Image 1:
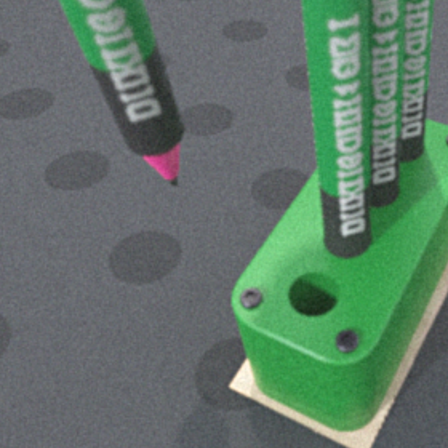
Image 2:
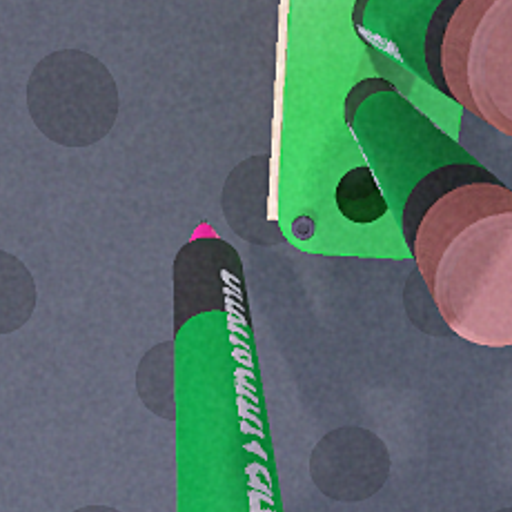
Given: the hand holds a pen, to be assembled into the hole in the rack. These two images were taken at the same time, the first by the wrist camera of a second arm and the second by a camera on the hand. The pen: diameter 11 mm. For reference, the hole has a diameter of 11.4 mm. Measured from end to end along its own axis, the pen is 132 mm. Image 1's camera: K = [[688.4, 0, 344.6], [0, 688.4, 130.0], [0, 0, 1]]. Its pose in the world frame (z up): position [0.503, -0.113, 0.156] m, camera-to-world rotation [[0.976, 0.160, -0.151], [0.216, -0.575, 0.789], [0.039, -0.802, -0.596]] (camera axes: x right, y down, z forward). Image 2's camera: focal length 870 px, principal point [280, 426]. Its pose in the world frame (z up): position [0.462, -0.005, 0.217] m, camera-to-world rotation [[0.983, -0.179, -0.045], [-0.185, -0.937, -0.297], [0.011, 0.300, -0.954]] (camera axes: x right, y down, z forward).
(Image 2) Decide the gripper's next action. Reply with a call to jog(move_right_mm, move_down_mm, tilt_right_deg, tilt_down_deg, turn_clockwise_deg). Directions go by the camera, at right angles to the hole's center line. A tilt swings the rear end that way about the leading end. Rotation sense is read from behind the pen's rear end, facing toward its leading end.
jog(30.3, 0.3, -6, -9, 0)

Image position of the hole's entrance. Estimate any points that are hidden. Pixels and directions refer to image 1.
[314, 293]

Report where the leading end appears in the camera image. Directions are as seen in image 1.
[175, 184]

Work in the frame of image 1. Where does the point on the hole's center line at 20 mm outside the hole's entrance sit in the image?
[307, 239]

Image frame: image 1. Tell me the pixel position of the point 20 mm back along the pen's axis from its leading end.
[153, 129]

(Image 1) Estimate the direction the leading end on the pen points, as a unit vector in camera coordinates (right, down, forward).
[-0.01, 0.57, 0.82]

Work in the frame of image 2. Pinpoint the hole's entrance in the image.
[363, 195]

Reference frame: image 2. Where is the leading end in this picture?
[203, 222]

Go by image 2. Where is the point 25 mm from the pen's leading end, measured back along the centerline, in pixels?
[209, 285]

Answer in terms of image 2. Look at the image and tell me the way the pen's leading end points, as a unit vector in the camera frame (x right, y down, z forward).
[-0.11, -0.58, 0.81]

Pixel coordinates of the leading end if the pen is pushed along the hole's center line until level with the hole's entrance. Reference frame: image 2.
[212, 193]

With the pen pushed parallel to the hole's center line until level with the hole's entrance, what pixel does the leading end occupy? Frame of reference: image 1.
[196, 250]

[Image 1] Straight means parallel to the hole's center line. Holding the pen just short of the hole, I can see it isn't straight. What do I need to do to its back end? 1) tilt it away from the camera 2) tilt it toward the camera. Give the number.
1
